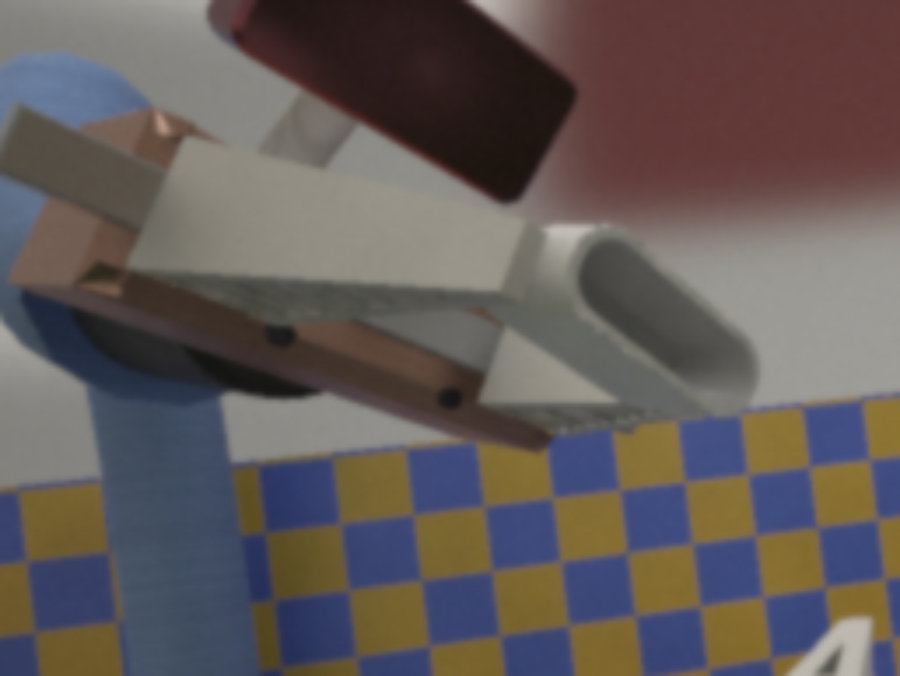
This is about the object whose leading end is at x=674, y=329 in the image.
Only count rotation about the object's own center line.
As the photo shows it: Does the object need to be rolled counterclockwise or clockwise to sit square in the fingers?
Counterclockwise
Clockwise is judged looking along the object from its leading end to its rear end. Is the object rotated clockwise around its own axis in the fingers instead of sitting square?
Yes
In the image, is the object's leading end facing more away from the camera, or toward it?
Toward
